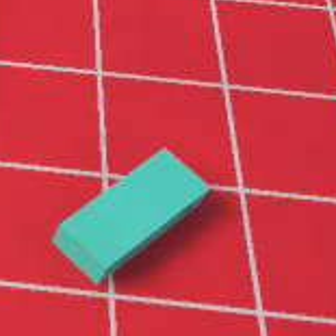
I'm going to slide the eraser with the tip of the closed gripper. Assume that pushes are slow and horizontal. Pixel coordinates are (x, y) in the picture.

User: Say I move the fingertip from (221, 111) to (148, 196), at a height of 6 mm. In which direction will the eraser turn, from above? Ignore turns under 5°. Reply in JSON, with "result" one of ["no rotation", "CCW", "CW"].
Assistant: {"result": "no rotation"}
